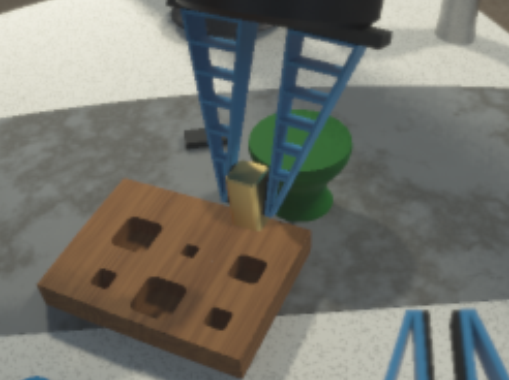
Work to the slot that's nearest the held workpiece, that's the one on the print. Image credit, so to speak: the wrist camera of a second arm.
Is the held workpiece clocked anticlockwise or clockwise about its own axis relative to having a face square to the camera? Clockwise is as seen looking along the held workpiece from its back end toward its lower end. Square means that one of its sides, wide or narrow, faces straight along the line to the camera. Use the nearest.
clockwise

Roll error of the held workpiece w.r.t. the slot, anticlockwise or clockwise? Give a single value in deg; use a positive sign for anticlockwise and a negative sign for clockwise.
-3

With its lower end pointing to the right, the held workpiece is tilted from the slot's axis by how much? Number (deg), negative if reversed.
3

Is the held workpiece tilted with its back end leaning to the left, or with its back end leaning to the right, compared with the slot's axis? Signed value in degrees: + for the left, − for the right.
3
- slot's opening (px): (247, 269)
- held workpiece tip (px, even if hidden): (253, 218)
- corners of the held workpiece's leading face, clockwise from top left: (247, 205), (272, 213), (259, 232), (233, 224)
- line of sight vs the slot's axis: 41°
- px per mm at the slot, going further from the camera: 1.5
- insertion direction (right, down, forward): [-0.02, 0.59, 0.81]
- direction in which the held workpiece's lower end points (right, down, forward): [0.03, 0.60, 0.80]
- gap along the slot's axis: 36 mm
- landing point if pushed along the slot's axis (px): (256, 269)
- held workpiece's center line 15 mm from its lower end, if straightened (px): (251, 194)
